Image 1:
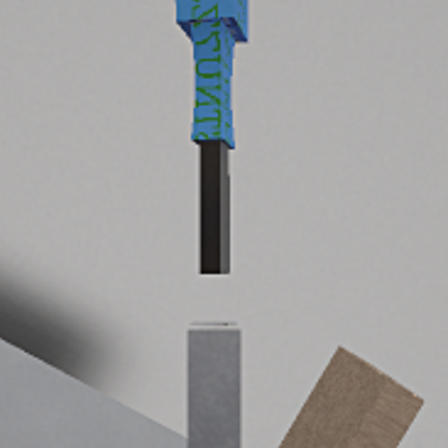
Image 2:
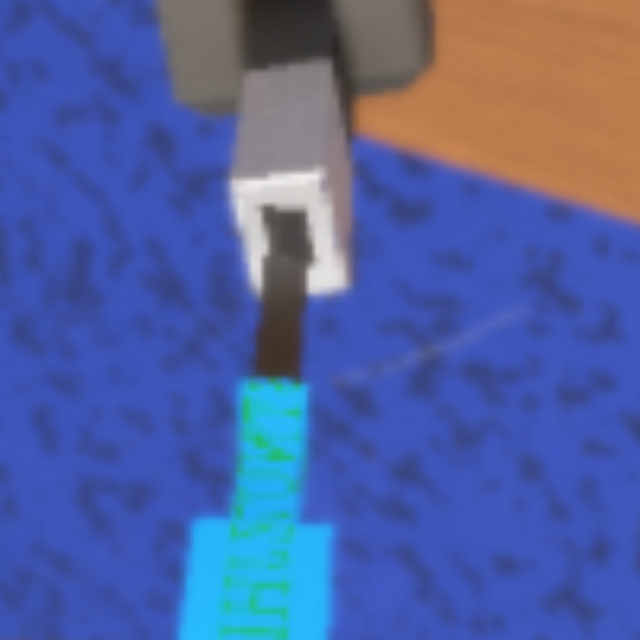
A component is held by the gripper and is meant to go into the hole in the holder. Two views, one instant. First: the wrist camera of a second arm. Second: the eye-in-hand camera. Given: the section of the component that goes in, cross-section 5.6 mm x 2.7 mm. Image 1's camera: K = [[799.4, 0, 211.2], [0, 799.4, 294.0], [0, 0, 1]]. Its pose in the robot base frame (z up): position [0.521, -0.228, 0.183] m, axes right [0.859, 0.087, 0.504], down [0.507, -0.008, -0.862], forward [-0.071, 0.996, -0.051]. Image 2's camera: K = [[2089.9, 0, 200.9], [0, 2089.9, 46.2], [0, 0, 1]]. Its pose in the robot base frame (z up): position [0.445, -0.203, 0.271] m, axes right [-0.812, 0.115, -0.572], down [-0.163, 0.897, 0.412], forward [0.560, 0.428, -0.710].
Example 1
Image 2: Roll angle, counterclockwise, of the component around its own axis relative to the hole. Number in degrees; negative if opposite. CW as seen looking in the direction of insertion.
-12
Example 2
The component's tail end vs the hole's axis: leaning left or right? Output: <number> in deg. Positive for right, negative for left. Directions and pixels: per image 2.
0
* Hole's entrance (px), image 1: [214, 323]
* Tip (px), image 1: [214, 274]
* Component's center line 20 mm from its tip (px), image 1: [213, 108]
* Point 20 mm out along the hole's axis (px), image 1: [214, 158]
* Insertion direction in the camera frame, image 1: [0.00, 1.00, 0.01]
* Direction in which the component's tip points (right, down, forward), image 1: [0.00, 1.00, 0.01]
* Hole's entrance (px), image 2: [289, 239]
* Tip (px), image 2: [284, 289]
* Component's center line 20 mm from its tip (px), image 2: [269, 485]
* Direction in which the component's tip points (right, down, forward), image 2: [0.08, -0.44, 0.90]
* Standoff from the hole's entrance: 6.0 mm
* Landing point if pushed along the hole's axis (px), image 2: [289, 239]
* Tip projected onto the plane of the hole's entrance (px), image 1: [214, 323]
